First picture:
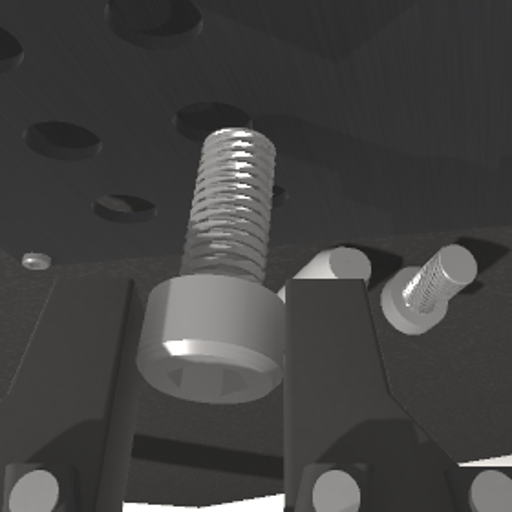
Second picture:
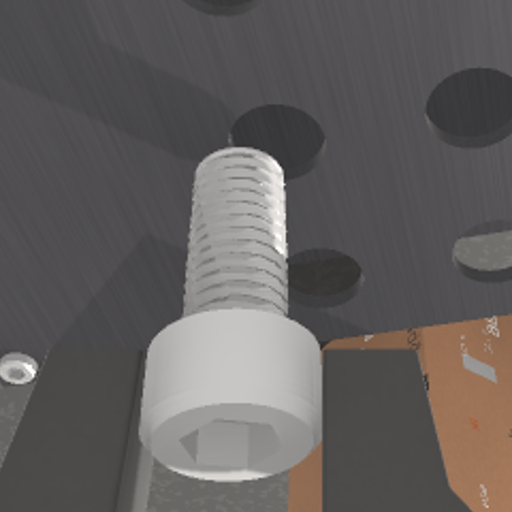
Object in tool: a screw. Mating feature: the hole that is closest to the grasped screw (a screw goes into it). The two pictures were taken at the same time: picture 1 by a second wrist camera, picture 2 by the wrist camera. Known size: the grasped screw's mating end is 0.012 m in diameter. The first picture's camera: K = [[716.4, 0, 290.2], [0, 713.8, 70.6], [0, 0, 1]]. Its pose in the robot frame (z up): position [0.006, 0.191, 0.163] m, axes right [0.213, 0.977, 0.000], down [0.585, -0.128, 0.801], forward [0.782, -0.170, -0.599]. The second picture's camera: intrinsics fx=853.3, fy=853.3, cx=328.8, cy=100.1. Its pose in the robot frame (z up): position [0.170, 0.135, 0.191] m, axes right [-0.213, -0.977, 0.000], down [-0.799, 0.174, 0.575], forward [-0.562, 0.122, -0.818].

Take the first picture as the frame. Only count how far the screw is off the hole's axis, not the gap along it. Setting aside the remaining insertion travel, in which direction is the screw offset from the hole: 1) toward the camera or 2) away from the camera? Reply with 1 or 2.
1
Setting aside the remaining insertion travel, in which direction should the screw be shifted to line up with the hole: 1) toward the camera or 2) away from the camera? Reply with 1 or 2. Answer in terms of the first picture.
2
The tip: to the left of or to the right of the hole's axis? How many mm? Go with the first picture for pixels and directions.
right, 4.6 mm
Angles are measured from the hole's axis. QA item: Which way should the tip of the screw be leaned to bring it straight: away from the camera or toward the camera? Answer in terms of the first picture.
The tip should be leaned 6° toward the camera.
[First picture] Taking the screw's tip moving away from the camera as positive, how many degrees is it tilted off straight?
6°
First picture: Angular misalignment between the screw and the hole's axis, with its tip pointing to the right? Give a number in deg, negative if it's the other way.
4
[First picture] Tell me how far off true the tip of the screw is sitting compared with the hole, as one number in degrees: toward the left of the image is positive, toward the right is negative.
-4°
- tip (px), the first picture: (239, 148)
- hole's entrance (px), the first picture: (213, 124)
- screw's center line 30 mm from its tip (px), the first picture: (214, 331)
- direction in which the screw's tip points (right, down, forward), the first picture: [0.06, -0.72, 0.69]
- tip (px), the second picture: (239, 176)
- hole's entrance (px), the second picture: (277, 143)
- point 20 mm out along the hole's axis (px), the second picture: (268, 249)
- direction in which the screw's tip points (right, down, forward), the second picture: [-0.06, -0.67, 0.74]
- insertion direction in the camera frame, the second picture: [0.00, -0.58, 0.82]
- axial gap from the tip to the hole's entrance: 5.4 mm
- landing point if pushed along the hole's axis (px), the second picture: (242, 150)
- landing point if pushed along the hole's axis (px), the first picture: (241, 120)
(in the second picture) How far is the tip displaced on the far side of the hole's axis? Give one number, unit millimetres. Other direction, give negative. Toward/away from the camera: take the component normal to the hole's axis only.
1.8
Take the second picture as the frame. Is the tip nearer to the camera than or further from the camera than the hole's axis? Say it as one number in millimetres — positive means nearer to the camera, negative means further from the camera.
-1.8
